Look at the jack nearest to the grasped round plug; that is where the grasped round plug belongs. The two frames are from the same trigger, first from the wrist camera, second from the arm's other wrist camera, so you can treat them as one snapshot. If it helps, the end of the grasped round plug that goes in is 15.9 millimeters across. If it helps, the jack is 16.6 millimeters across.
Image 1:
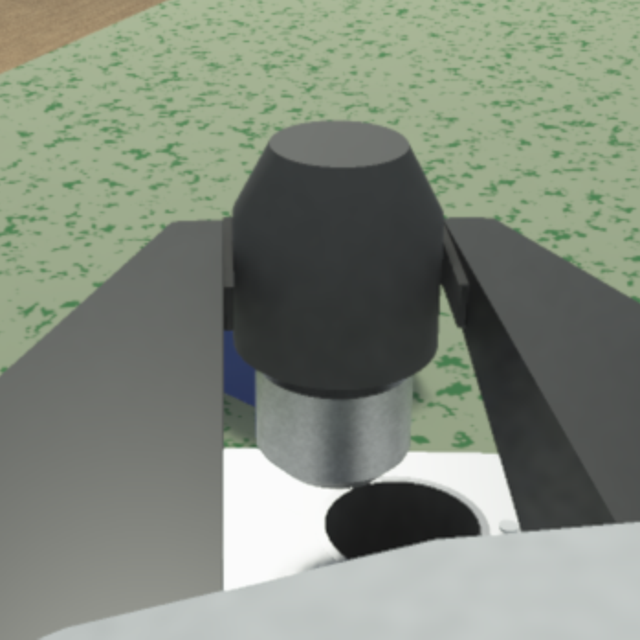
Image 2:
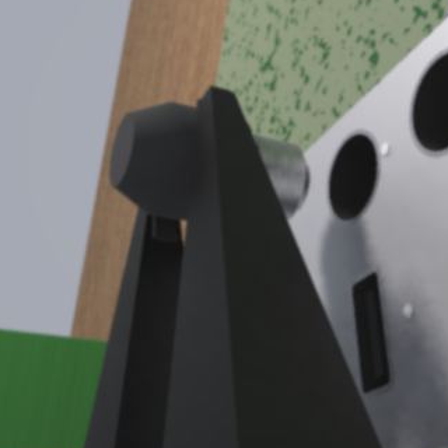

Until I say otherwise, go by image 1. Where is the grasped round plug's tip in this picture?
(332, 458)

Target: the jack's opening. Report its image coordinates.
(402, 526)

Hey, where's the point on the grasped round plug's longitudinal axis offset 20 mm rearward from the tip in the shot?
(336, 283)

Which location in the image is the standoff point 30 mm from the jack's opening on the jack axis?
(412, 266)

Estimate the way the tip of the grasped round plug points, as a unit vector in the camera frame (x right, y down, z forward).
[0.01, 0.94, 0.33]

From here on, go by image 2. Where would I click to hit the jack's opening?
(352, 176)

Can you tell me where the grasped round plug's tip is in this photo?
(295, 186)

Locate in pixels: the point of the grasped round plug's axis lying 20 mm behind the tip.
(199, 166)

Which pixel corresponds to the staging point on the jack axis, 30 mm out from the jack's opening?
(206, 144)

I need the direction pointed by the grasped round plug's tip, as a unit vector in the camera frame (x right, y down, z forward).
[0.90, 0.20, 0.39]

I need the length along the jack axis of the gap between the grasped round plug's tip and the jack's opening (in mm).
8 mm

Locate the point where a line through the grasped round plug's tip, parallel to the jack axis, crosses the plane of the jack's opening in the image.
(331, 194)

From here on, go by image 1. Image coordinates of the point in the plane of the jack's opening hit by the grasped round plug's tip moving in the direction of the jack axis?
(331, 525)

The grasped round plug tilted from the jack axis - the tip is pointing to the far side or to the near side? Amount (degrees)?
0°
